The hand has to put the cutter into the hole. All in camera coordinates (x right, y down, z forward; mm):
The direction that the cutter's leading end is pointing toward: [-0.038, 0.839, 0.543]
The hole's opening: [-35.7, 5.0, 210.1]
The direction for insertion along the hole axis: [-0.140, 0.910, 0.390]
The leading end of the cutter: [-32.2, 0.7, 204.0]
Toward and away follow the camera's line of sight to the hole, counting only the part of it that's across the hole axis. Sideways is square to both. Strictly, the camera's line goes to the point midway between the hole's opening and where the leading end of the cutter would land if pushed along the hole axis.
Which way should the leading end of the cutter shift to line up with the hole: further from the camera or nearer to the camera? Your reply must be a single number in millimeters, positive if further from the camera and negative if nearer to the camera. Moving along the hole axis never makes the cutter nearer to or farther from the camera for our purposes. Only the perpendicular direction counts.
4
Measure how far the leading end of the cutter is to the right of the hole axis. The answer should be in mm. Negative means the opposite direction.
2
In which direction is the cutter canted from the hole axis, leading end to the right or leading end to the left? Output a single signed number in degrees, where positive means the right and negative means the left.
7
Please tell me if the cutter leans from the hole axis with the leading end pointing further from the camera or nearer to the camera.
further
